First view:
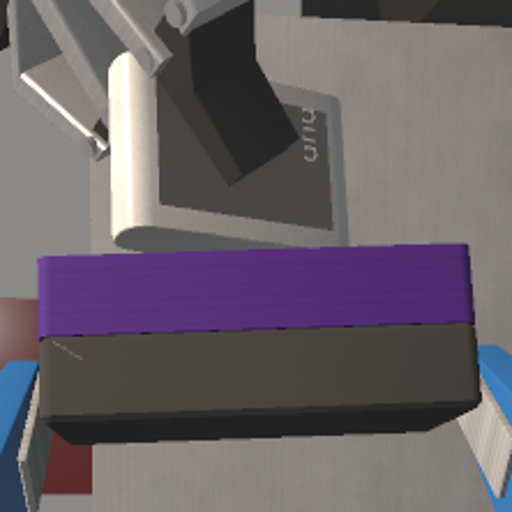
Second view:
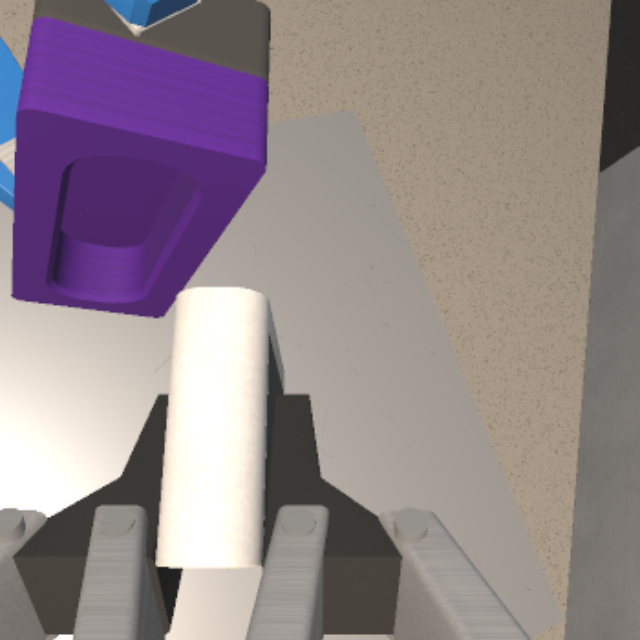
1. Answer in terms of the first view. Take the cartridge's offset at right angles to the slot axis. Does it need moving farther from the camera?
No.
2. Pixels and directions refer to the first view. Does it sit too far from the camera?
Yes.
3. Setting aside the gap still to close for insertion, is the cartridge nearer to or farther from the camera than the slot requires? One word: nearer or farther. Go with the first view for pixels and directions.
farther
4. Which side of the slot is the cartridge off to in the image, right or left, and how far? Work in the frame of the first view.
Left, 2.1 mm
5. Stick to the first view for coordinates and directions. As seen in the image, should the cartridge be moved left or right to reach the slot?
Right
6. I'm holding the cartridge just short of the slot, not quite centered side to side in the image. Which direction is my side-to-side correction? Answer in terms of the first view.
Rightward.
